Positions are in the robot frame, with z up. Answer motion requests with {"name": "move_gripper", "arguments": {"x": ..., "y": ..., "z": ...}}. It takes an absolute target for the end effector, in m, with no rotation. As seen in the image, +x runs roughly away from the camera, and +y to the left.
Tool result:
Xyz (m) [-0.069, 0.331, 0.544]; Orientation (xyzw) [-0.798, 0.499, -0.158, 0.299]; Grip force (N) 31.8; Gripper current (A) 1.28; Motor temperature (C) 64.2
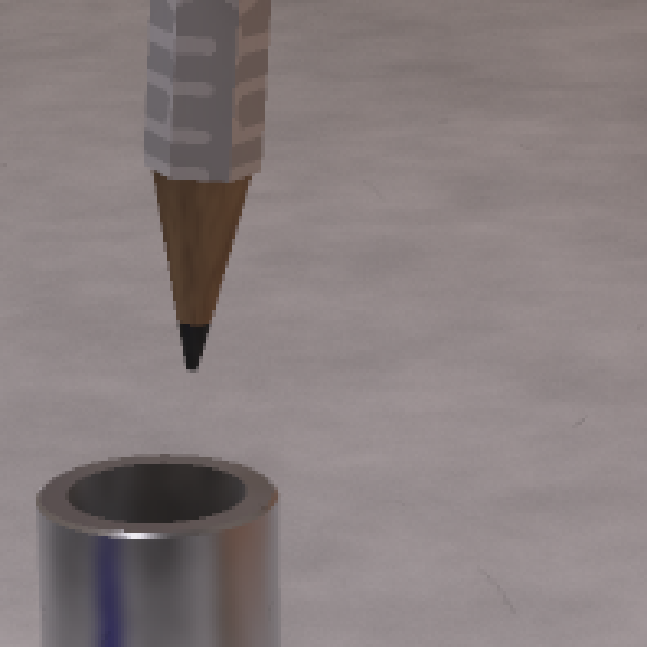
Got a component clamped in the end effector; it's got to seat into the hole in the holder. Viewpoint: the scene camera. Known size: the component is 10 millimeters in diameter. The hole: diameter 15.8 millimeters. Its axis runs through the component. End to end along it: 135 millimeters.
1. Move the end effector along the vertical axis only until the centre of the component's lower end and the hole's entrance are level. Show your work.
Now at [-0.069, 0.331, 0.544]
Move by [0.000, 0.000, -0.011]
x: -0.069 + 0.000 = -0.069
y: 0.331 + 0.000 = 0.331
z: 0.544 - 0.011 = 0.533
=> {"name": "move_gripper", "arguments": {"x": -0.069, "y": 0.331, "z": 0.533}}
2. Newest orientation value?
[-0.798, 0.499, -0.158, 0.299]
